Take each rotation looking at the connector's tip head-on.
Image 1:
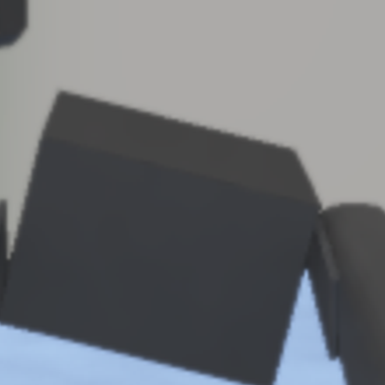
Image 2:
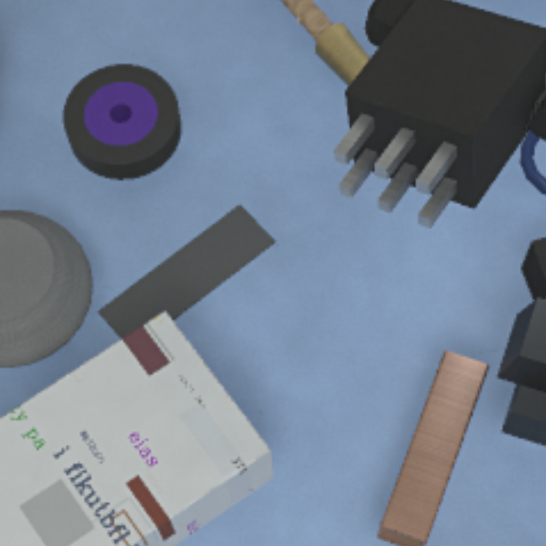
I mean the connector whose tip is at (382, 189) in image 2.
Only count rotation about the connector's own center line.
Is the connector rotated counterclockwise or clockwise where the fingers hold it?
counterclockwise
